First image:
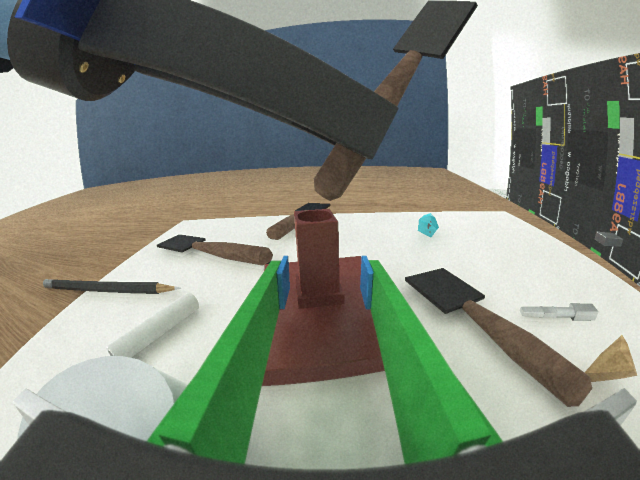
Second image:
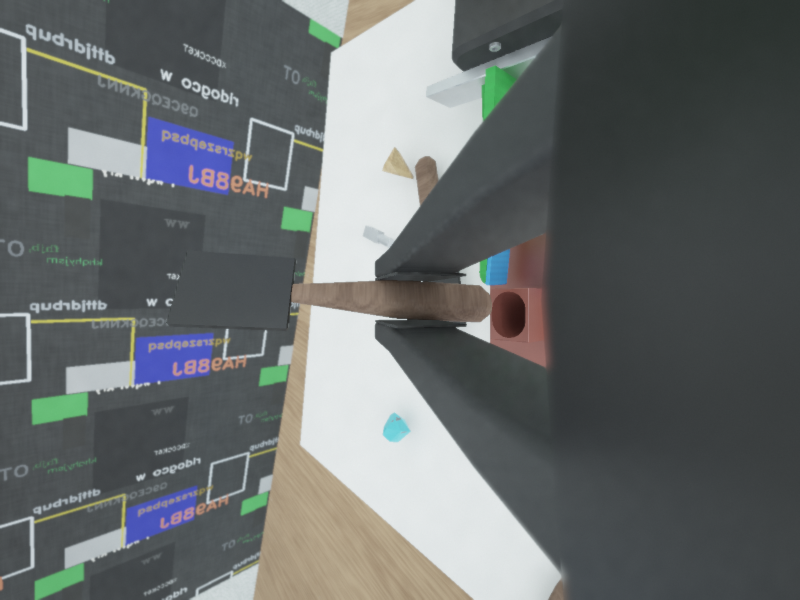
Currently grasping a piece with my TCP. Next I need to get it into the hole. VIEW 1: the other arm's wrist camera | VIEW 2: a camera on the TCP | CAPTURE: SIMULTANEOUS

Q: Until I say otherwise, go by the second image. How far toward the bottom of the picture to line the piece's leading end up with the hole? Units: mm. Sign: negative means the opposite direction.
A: +4.7
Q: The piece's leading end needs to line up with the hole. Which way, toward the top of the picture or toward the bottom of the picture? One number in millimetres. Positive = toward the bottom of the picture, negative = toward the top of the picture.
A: +4.7
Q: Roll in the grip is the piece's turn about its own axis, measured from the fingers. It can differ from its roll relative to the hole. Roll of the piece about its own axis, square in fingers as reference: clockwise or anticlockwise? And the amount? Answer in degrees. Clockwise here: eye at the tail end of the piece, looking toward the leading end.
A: anticlockwise, 27 degrees
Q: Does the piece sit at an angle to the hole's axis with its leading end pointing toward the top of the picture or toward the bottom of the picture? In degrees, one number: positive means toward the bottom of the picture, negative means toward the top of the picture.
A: +5
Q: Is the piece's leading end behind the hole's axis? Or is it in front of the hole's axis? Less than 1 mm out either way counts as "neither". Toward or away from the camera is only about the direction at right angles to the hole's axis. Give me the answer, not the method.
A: behind
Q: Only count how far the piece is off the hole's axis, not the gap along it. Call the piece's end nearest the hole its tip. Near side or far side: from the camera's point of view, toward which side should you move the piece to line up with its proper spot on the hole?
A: Near side
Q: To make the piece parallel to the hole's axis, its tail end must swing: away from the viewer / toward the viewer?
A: toward
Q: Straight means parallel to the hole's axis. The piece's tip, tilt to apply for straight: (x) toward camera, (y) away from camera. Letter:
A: y
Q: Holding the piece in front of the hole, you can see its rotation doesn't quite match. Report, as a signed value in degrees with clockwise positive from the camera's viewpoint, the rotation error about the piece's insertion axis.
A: -26 degrees
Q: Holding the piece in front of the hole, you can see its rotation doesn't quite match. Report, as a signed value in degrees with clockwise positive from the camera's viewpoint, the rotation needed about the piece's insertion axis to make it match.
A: +26 degrees
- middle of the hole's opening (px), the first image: (314, 215)
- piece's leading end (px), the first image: (322, 195)
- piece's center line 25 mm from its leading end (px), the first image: (353, 147)
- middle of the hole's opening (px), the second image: (508, 314)
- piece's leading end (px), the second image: (487, 304)
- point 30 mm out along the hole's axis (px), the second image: (467, 317)
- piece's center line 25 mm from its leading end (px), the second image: (430, 301)
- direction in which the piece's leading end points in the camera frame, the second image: [0.98, 0.06, 0.17]
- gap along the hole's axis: 10.4 mm
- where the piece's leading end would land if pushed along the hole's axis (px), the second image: (500, 304)
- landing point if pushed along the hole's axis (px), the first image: (323, 217)
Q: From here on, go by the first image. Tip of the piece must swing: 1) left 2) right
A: 2
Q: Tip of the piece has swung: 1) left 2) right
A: 1
